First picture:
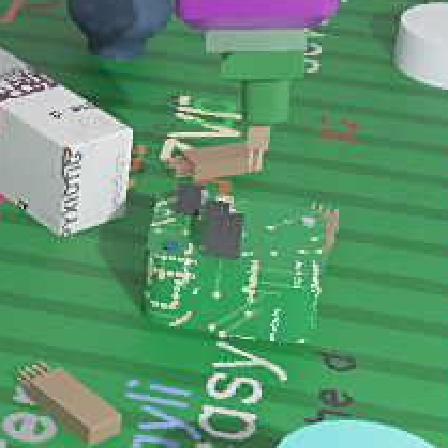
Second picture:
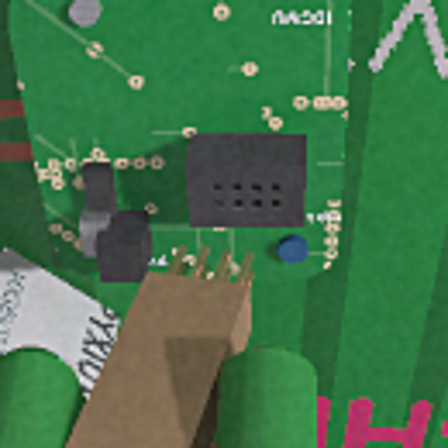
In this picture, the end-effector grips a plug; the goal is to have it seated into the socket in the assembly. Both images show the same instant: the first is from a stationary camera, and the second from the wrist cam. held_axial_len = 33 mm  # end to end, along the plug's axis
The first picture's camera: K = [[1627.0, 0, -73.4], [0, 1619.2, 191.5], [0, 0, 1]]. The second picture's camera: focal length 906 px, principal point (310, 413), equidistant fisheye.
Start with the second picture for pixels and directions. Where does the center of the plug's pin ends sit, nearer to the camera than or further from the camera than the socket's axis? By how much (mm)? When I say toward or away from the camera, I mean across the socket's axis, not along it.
Nearer, 5.6 mm

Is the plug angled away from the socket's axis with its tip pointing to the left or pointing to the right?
Right

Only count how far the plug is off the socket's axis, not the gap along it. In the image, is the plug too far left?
Yes

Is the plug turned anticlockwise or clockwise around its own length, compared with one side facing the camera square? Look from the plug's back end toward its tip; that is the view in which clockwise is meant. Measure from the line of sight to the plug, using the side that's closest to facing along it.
Anticlockwise

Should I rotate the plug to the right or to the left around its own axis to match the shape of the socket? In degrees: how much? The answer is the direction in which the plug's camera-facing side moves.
Right, 1°
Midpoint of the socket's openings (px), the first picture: (225, 224)
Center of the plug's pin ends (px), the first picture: (253, 166)
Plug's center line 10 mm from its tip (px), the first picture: (258, 133)
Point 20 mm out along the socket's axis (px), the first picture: (233, 165)
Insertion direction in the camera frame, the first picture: [-0.03, 0.87, 0.50]
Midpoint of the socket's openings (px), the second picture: (246, 196)
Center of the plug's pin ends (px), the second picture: (217, 259)
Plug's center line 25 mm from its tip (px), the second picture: (145, 432)
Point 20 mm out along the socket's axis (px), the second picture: (236, 300)
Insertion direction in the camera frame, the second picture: [0.00, -0.77, 0.63]
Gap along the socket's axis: 19.5 mm
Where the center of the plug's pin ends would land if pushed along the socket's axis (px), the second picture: (229, 159)
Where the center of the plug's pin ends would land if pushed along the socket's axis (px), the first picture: (245, 223)

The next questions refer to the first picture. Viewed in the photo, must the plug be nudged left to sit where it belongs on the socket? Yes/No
Yes

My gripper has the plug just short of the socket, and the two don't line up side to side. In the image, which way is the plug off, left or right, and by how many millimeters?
Right, 5.9 mm
